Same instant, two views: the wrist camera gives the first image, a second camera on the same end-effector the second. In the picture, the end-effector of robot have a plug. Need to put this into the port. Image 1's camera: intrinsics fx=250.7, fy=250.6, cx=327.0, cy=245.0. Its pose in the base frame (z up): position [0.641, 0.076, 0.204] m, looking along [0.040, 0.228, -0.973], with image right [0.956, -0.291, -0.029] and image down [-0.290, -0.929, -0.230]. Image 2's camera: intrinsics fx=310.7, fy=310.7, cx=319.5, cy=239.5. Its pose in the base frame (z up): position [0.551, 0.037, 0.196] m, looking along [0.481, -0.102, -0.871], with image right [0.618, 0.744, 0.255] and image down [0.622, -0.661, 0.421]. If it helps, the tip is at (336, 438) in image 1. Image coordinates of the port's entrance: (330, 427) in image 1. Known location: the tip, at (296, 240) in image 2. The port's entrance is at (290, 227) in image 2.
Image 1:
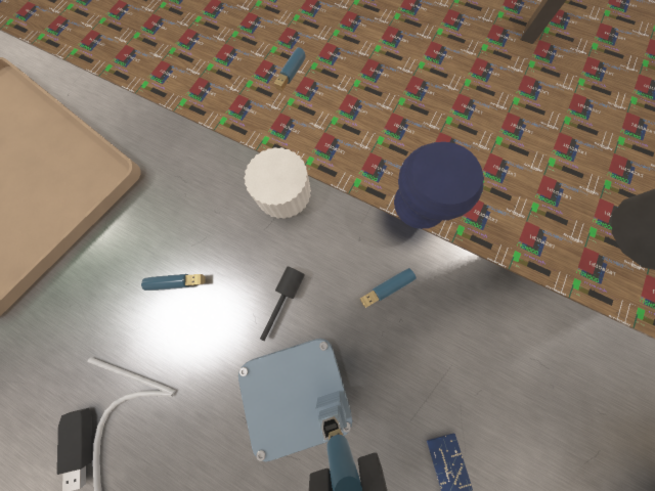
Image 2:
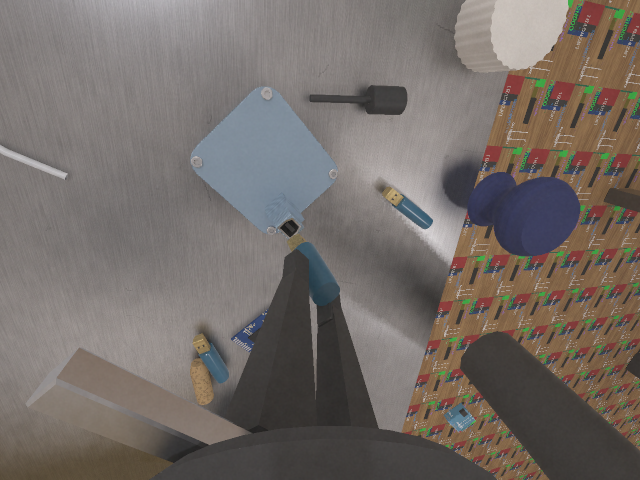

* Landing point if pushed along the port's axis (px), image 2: (292, 232)
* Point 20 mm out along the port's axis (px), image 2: (297, 243)
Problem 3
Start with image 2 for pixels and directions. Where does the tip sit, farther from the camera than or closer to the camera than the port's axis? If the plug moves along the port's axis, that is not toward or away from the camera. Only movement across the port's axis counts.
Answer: Farther
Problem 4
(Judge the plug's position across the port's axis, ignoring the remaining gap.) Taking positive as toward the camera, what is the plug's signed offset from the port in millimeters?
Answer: -2.9 mm
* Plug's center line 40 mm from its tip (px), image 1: (347, 487)
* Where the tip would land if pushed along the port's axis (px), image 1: (335, 427)
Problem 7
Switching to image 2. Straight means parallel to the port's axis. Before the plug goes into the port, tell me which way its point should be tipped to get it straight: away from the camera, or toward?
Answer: Away
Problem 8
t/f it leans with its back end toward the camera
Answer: false
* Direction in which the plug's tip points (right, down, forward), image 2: [-0.33, -0.48, 0.81]
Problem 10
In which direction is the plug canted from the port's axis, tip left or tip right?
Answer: Left
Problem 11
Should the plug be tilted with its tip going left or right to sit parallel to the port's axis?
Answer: Right
